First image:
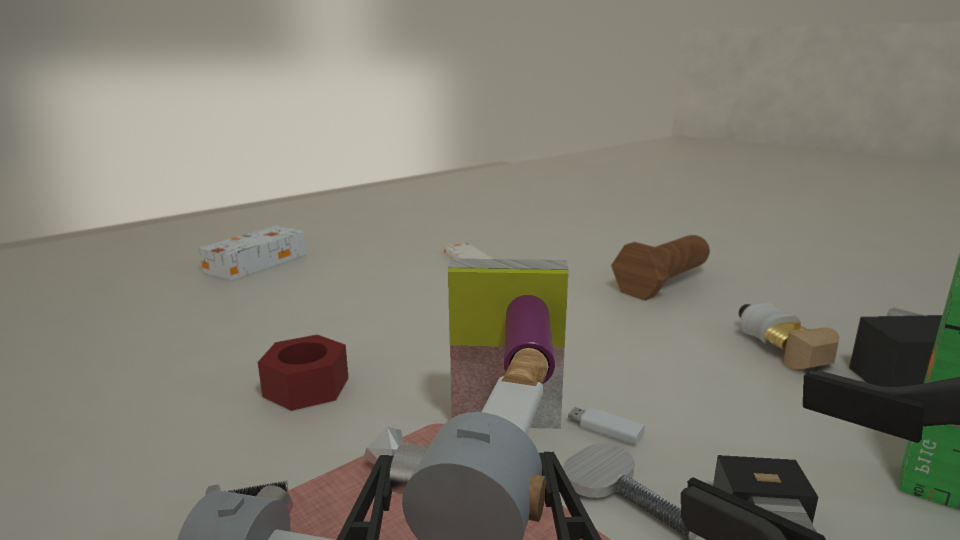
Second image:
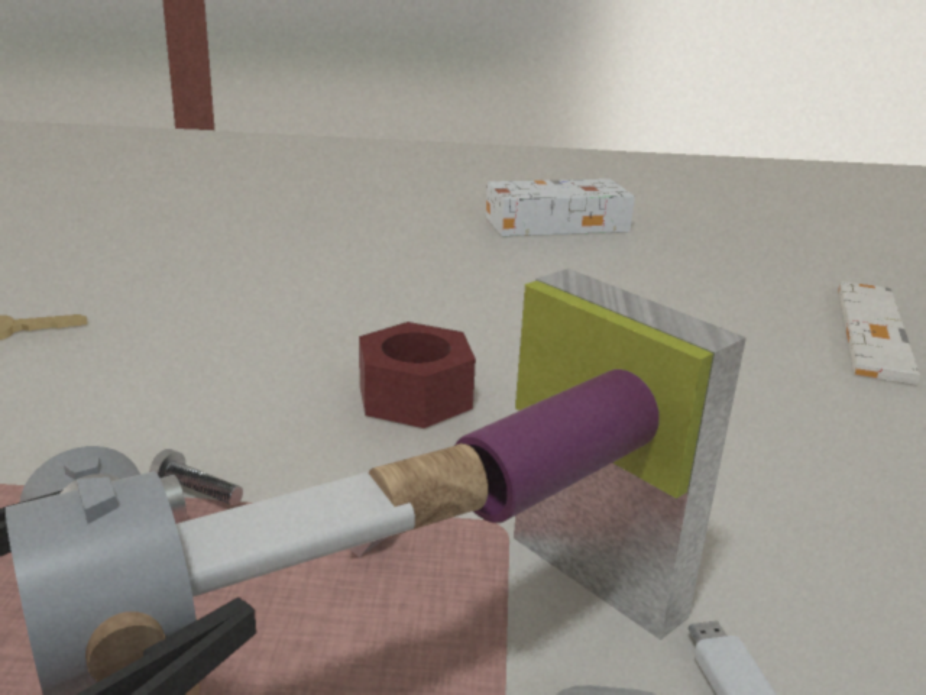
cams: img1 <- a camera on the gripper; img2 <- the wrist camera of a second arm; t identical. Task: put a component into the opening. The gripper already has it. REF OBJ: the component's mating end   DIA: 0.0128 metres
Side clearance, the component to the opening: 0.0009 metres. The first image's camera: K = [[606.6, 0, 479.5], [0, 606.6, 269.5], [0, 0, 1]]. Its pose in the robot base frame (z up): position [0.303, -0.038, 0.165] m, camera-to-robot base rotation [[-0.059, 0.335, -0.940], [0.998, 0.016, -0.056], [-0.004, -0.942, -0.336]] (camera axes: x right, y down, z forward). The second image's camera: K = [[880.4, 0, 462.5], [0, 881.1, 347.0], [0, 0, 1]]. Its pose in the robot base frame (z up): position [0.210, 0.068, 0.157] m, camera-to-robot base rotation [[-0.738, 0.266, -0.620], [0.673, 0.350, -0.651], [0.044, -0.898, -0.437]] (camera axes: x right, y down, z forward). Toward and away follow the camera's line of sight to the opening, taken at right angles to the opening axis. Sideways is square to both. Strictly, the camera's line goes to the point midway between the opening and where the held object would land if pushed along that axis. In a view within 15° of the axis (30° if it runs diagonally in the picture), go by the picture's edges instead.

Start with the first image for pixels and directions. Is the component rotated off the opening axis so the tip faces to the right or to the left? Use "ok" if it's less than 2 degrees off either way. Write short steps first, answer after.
Tip at (530, 363)
50 mm back along its center line: (492, 448)
If it were straight, that would be at (534, 450)
The difference has a component of 42.1 px to the left
At about 3.61 px/mm, that's 42.1 / 3.61 = 11.7 mm
Its back end leans asin(11.7 / 50) = 14° that way, so its tip points to the right
Final answer: Right

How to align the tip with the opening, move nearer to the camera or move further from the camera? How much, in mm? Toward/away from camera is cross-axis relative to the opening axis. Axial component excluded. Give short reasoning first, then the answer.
The first image: tip at (530, 363), opening at (529, 365)
The second image: tip at (471, 475), opening at (480, 479)
Let g be the gap along the axis, d the offset away from the first image's camera, and s the offset to the right in the first image
s ≈ 0.5 mm
In the first image it looks -0.6 mm out along the axis: 0.48 g + 0.88 d = -0.6
In the second image it looks 1.3 mm out along the axis: 0.81 g + 0.39 d - 0.44 s = 1.3
Solving: g = 3.0 mm, d = -2.3 mm
Final answer: Further, 2.3 mm

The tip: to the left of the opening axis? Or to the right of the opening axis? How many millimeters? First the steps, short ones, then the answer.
Tip at (530, 363), opening at (529, 365)
Gap along the axis ≈ 3.0 mm
Pushed straight in, it lands at (530, 359)
Its miss has a component of 1.4 px to the right
Scale that way ≈ 2.8 px/mm
Offset = 1.4 / 2.8 = 0.5 mm
Final answer: Right, 0.5 mm
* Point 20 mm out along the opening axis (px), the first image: (530, 395)
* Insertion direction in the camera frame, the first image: [0.06, -0.34, 0.94]
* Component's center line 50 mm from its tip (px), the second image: (208, 552)
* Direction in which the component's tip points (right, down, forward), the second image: [0.87, -0.19, 0.45]
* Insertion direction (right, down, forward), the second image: [0.74, -0.27, 0.62]
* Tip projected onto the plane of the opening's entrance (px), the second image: (482, 470)

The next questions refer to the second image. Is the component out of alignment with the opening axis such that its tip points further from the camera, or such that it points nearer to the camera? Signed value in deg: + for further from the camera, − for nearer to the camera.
-10

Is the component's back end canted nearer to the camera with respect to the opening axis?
No
